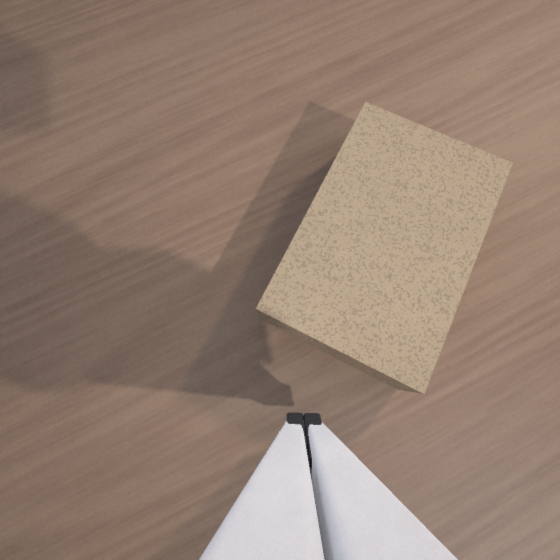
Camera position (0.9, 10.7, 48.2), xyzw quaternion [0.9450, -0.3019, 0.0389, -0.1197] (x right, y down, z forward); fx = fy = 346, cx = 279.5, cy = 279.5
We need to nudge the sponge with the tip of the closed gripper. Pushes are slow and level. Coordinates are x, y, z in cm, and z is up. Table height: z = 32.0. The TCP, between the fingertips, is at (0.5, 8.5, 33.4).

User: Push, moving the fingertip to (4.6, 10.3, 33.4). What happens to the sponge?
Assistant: It slides along with almost no turn.

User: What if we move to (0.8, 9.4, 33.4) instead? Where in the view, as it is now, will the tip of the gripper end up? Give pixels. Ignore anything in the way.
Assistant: (295, 398)
